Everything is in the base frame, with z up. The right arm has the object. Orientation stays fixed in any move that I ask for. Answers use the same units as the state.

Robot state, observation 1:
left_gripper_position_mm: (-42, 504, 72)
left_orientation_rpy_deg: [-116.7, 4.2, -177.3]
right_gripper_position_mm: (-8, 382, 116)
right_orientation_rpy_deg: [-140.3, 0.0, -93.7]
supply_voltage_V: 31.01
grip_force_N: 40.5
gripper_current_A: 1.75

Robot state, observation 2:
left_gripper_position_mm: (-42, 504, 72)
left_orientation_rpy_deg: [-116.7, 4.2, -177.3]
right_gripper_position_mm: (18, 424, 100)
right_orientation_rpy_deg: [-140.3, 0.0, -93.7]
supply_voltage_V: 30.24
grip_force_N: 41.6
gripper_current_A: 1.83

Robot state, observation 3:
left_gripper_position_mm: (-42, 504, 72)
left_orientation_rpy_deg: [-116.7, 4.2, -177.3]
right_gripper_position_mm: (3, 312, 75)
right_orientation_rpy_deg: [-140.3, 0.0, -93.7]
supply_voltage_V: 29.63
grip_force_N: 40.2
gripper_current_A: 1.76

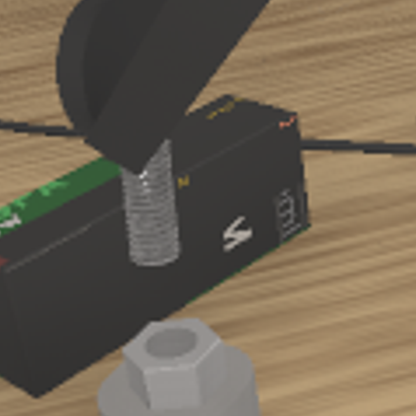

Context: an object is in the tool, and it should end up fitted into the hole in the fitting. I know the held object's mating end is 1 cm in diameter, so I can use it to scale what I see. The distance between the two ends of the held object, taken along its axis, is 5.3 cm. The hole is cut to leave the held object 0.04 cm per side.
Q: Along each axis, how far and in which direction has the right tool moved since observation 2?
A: (-15, -112, -25)

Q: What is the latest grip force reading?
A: 40.2 N

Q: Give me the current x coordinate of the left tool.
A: -42 mm
